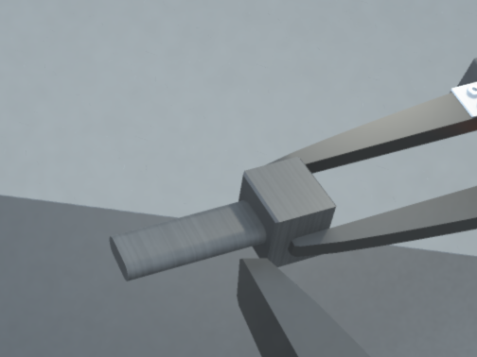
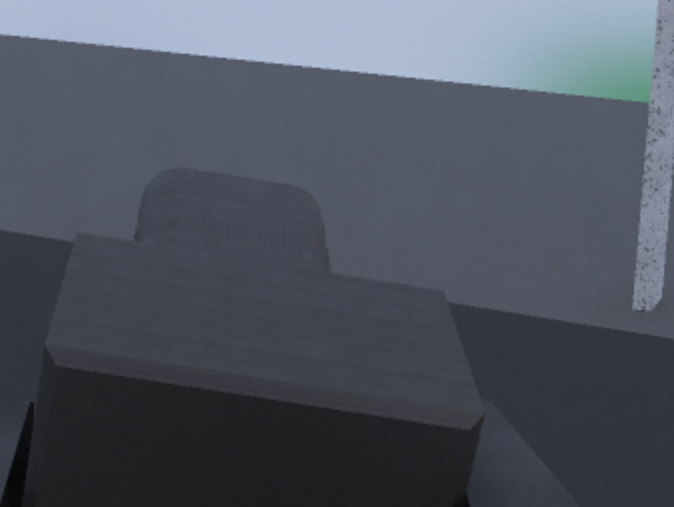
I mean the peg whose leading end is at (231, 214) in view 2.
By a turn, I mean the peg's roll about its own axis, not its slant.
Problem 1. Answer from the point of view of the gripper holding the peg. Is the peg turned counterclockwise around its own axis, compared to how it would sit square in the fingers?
No
